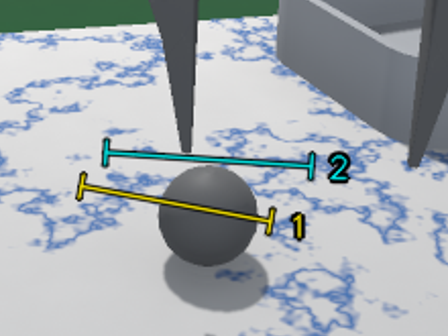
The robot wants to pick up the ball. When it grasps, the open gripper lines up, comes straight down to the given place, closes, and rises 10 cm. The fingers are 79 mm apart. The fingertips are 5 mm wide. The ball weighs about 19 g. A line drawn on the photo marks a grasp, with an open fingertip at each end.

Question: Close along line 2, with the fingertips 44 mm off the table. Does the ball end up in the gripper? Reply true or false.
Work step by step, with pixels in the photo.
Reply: Open fingertips: (105, 152) and (311, 166)
Way in: clear.
Between the pads: nothing. They close 5 mm short of it.
Answer: false
